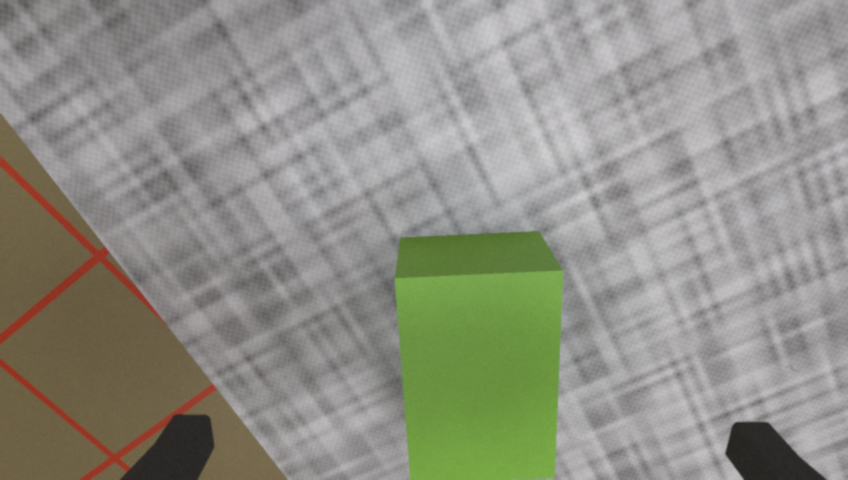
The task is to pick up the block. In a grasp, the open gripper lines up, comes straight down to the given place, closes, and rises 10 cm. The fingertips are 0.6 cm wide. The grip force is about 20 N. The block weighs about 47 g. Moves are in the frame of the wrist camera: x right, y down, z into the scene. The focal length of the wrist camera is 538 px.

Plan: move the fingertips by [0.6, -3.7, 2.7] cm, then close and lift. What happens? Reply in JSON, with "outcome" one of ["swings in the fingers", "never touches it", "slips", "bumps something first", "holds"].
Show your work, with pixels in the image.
Open fingertips: [279, 241] and [688, 246]
Their height above the table: 0.7 cm
Way in: clear.
The fingers overlap it by 1.9 cm from their tips.
Width at the pads: 3.5 cm
Once gripped, the pads press on it head-on.
Weight: about 47 g
Center of mass: [475, 355], 2.8 cm horizontally from the middle of where it's gripped
The pads can hold that.
Answer: {"outcome": "holds"}
